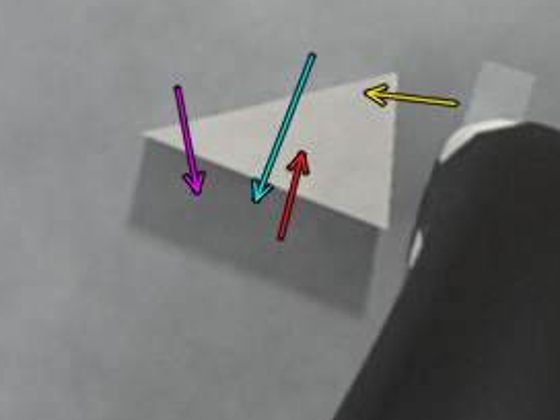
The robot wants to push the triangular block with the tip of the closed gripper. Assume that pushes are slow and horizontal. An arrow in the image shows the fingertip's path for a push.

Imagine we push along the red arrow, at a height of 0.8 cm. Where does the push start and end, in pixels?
From (280, 238) to (301, 154)

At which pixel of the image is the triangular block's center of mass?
(306, 145)

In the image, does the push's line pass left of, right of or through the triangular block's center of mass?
Through it

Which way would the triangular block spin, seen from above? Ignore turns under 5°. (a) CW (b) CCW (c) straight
c
